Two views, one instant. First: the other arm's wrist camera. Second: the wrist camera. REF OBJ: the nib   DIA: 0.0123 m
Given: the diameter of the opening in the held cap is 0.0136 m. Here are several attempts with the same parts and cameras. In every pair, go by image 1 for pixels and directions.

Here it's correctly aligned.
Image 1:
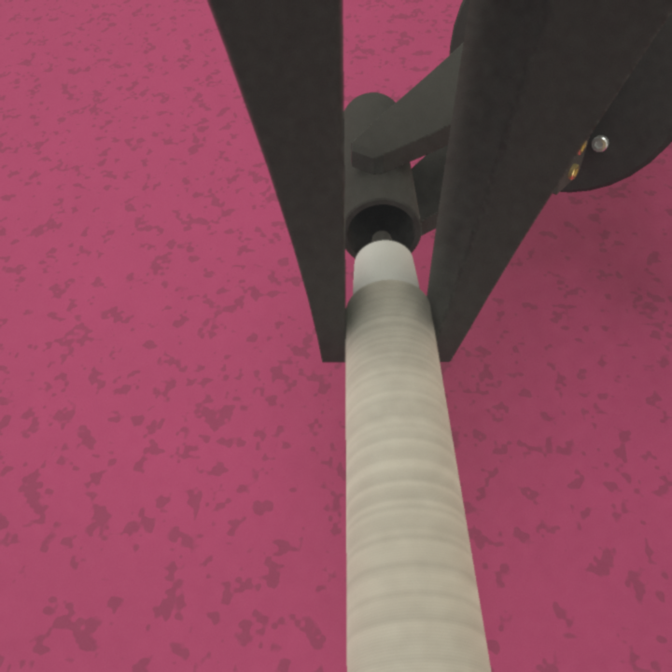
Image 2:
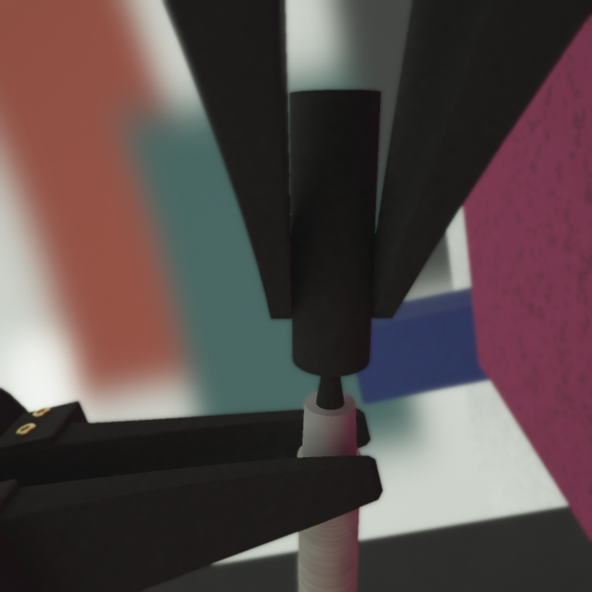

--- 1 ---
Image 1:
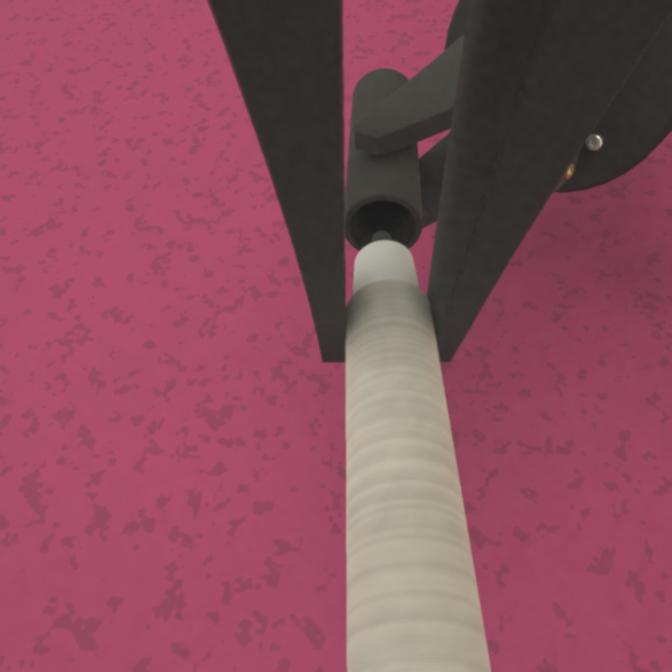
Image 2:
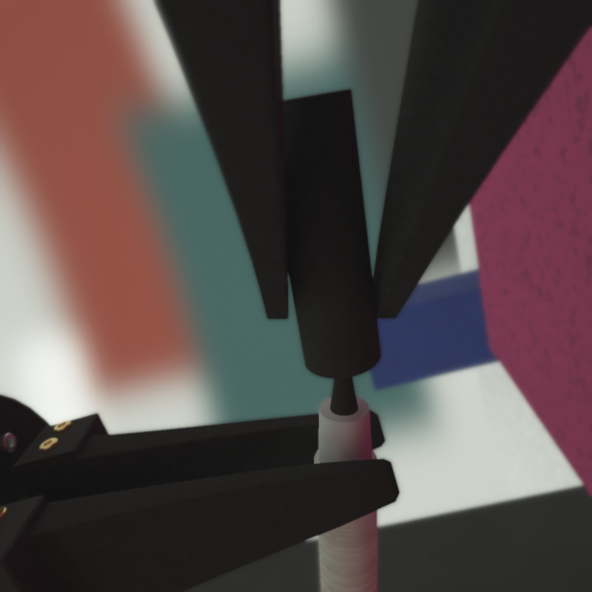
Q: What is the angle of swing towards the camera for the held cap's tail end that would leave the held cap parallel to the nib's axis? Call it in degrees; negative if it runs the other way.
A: -6
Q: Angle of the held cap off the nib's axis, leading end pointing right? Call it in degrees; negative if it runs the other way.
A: -3
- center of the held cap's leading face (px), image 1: (382, 228)

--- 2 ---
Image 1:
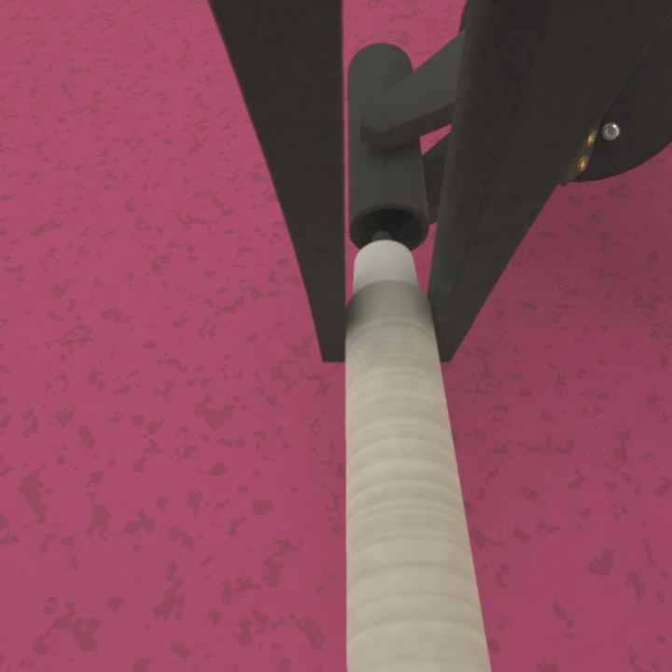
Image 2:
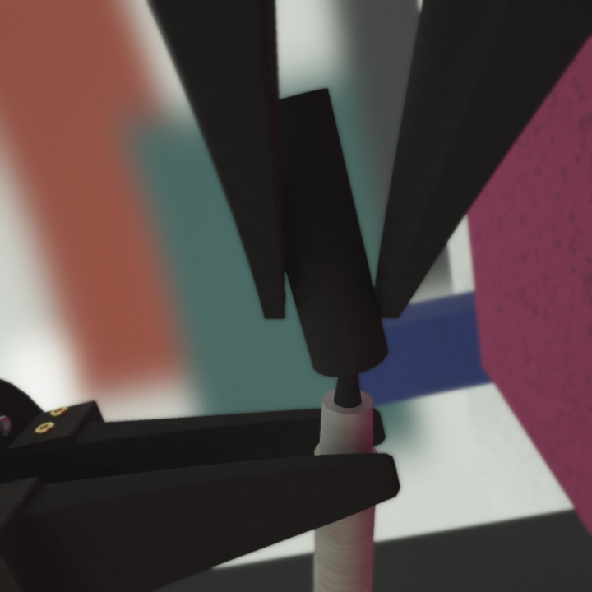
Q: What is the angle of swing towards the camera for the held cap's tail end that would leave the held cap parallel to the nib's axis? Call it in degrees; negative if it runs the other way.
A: -14
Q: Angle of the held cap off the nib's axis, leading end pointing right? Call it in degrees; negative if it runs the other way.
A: -2
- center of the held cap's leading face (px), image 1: (389, 232)

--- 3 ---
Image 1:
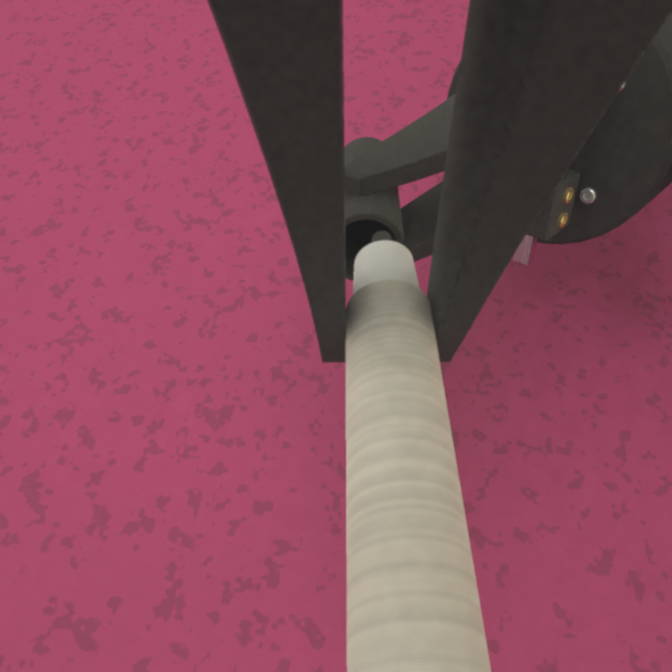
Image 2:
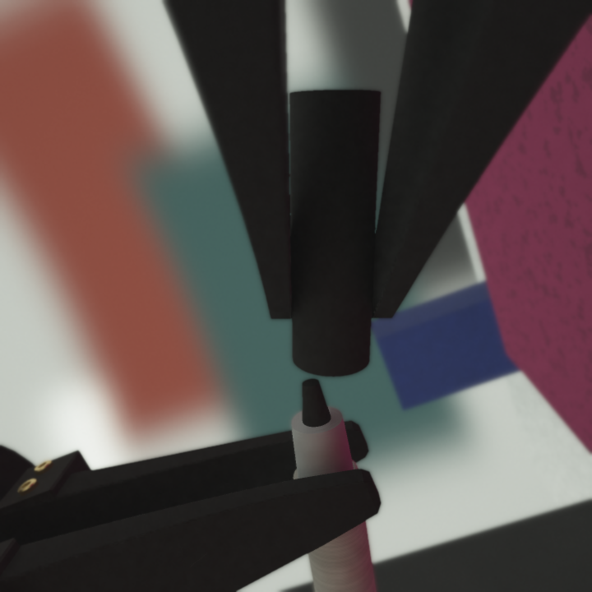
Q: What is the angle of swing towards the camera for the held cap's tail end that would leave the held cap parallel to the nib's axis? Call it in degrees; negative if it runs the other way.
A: 9
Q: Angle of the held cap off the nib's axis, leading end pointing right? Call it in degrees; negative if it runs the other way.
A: -1
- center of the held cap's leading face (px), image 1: (365, 249)

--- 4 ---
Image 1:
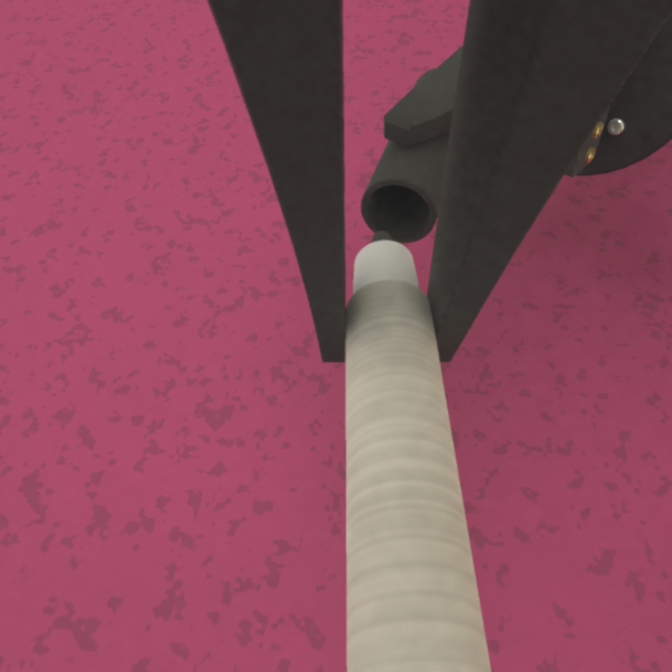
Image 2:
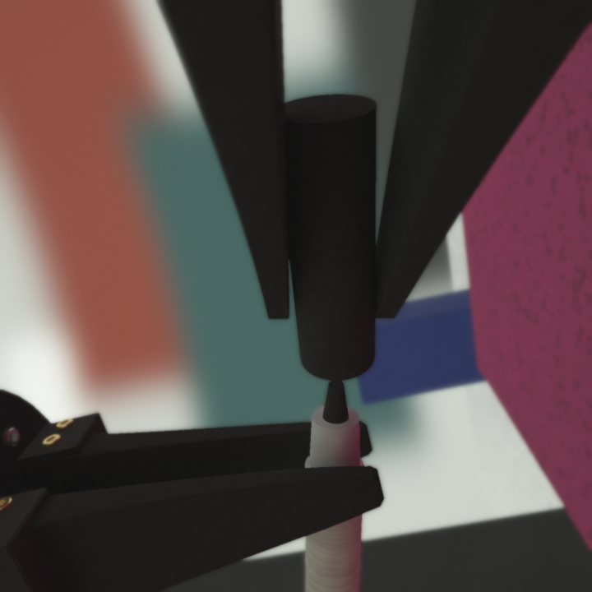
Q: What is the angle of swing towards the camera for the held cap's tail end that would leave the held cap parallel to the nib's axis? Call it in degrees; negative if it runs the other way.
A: -2
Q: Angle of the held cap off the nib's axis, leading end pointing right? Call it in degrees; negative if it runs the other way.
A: -17
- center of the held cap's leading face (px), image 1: (397, 213)

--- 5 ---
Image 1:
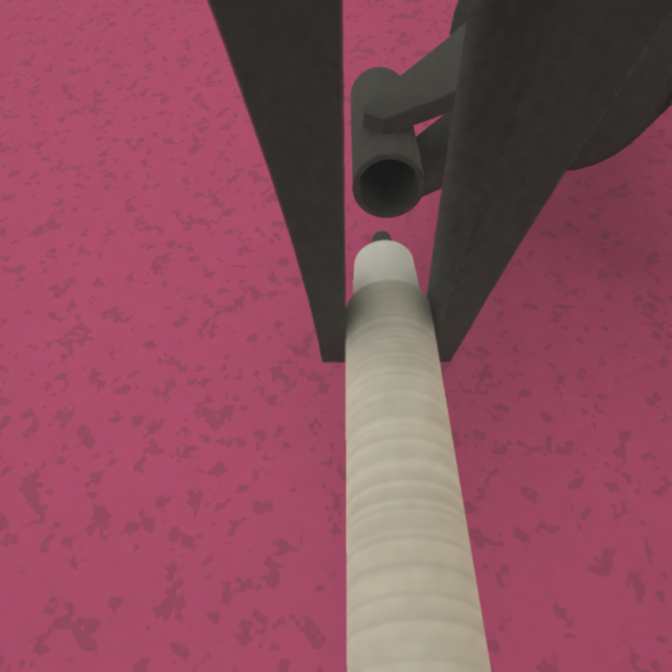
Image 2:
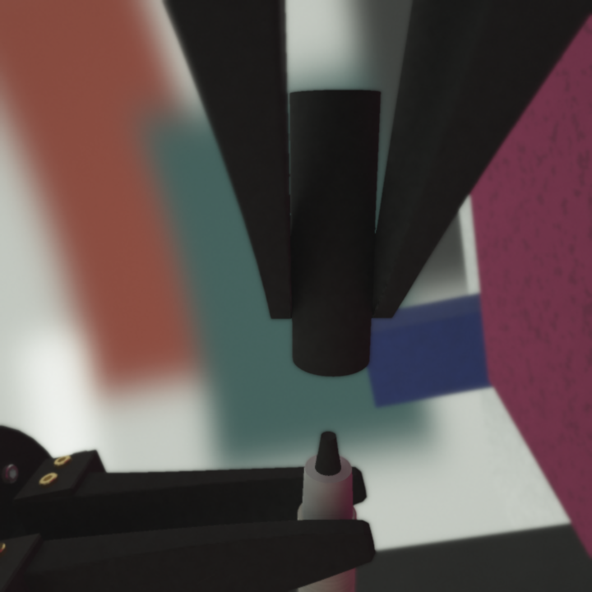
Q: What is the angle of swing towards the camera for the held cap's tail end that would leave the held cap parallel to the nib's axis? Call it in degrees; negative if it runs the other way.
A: 0
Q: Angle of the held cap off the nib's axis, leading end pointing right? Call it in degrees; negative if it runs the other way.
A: 0
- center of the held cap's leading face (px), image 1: (388, 187)
